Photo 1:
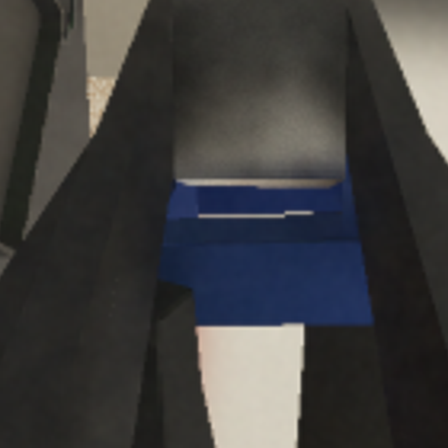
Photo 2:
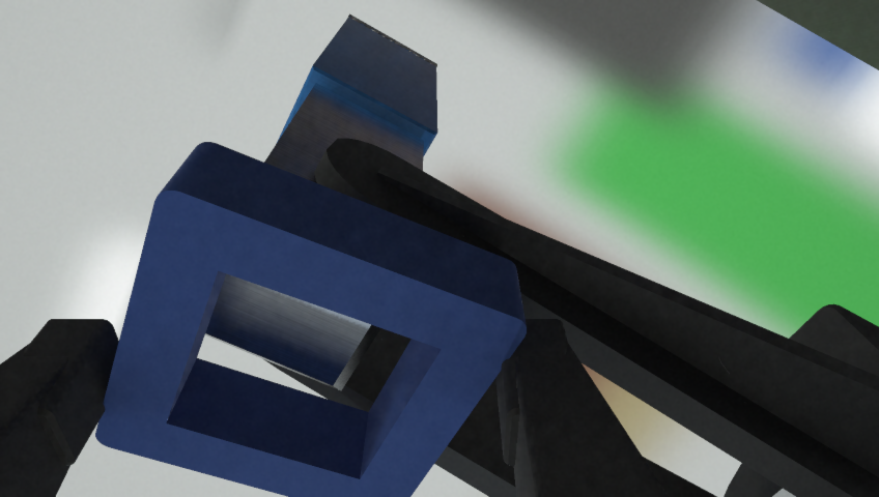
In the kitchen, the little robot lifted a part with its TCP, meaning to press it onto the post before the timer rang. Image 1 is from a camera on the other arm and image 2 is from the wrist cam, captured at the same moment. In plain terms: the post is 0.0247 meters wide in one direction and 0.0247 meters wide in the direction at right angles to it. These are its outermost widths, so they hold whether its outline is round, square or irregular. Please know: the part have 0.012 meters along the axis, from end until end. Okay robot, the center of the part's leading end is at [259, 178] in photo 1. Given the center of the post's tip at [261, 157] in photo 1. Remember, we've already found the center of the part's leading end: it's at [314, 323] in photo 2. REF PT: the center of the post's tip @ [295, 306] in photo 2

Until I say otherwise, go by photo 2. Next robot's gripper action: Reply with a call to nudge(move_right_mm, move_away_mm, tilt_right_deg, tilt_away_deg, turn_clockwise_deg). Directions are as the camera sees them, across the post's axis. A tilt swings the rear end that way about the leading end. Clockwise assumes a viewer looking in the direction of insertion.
nudge(-3.1, -0.4, -1, -5, 4)
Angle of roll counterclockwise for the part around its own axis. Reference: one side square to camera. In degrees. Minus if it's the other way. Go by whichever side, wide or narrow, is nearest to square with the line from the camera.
-8
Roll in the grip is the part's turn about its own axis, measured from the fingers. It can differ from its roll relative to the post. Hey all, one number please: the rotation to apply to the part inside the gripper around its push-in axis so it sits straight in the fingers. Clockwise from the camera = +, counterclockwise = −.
-25°
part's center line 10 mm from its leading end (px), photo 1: [264, 240]
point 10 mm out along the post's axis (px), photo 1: [261, 217]
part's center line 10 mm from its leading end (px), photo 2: [300, 377]
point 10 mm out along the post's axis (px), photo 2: [280, 352]
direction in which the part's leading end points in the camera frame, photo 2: [0.00, -0.54, 0.84]
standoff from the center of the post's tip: 2.1 mm
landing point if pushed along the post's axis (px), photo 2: [317, 314]
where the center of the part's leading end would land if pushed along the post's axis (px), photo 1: [259, 165]
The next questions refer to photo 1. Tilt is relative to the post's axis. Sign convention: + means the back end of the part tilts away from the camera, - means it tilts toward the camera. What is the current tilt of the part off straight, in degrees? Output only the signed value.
-2
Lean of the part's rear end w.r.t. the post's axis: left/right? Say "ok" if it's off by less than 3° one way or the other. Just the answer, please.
right
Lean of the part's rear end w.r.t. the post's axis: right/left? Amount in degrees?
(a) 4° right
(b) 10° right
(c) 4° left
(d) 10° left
a
